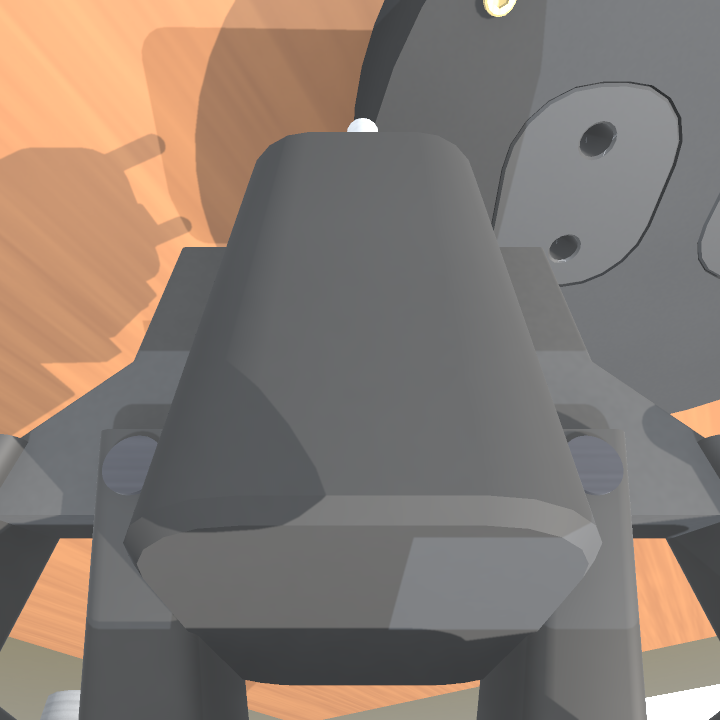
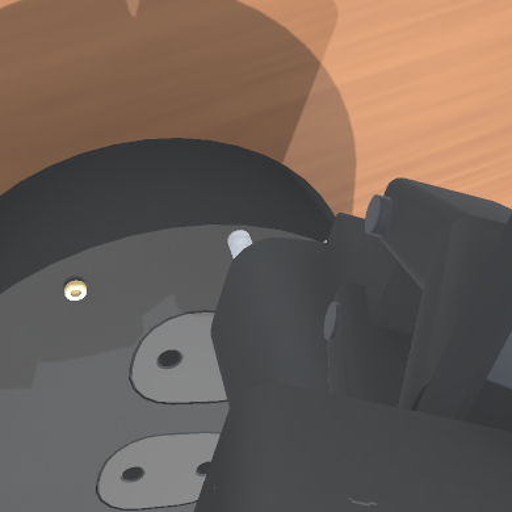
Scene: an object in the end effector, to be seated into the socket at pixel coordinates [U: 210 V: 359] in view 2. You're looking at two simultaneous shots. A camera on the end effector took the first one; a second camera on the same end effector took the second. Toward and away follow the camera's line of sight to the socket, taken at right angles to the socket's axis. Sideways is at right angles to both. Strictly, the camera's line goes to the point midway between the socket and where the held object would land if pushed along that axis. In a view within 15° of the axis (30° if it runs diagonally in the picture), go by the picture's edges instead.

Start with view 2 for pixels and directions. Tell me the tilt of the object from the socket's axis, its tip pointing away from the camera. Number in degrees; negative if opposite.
+5

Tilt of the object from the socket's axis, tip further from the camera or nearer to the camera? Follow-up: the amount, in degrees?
5° further

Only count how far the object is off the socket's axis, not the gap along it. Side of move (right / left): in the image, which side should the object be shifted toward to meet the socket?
Left

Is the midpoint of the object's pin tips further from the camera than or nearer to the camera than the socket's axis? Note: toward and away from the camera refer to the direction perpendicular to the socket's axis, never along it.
nearer

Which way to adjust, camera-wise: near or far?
Far.

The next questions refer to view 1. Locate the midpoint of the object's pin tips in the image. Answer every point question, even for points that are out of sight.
(362, 196)

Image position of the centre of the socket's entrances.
(579, 199)

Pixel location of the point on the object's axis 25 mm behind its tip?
(362, 302)

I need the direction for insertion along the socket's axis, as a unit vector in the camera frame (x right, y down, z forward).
[-0.06, -0.66, 0.75]

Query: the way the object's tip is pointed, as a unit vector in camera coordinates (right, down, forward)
[0.00, -0.71, 0.71]

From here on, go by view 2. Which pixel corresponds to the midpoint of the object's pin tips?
(283, 243)

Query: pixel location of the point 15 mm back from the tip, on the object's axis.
(307, 290)

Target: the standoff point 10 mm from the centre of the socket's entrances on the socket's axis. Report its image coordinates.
(221, 395)

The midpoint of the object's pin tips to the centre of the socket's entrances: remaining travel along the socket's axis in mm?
5 mm

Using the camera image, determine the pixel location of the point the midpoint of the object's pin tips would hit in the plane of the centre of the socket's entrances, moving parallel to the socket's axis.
(275, 227)

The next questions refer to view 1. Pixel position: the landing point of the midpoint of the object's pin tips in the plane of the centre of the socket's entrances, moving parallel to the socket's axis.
(360, 182)

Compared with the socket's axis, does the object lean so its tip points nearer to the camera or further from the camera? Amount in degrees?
1° nearer

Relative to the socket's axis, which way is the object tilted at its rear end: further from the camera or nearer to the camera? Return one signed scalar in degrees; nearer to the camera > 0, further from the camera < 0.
-1

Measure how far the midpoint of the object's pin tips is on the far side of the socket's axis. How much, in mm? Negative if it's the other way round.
-23

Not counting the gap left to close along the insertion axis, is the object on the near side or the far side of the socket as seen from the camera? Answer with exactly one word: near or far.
near
